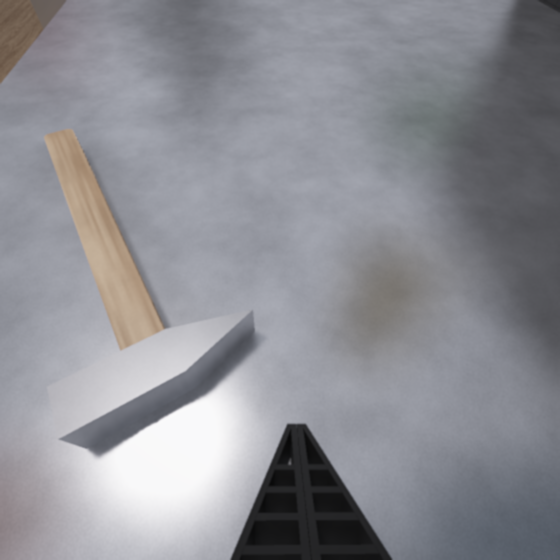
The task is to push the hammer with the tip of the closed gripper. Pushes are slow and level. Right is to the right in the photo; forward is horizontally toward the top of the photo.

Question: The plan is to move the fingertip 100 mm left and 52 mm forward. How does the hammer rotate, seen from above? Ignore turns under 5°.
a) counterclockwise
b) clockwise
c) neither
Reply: c

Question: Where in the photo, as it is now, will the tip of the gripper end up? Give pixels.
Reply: [100, 327]

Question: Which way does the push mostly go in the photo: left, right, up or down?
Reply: left

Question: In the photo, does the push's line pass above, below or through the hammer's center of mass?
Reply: Through it

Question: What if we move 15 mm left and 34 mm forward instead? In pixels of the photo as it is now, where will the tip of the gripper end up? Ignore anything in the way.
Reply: [264, 363]

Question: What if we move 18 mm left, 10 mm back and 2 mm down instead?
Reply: [253, 464]

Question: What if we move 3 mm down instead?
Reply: [295, 439]

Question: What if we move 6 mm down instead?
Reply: [295, 441]
